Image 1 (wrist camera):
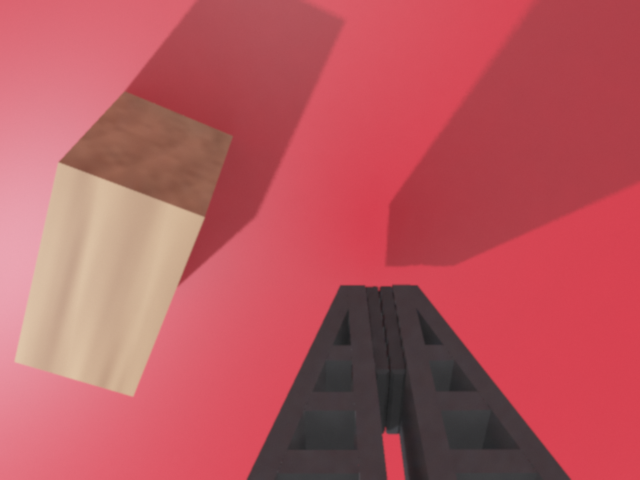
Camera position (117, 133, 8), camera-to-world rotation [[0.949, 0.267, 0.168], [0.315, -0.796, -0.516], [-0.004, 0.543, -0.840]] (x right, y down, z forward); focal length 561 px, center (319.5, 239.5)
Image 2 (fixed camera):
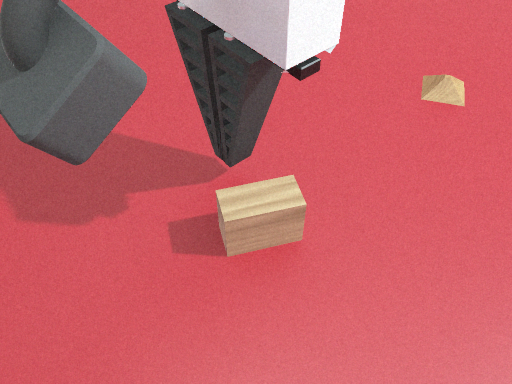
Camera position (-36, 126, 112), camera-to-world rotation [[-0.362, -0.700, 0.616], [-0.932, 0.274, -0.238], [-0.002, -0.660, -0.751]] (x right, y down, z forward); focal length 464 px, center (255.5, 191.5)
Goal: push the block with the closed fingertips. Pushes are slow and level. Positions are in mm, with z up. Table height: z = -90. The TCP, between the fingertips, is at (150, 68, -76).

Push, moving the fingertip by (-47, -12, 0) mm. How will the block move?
It slides, and turns clockwise by about 45° (seen from above).

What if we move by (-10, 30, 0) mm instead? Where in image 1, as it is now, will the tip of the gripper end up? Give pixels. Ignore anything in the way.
(389, 170)
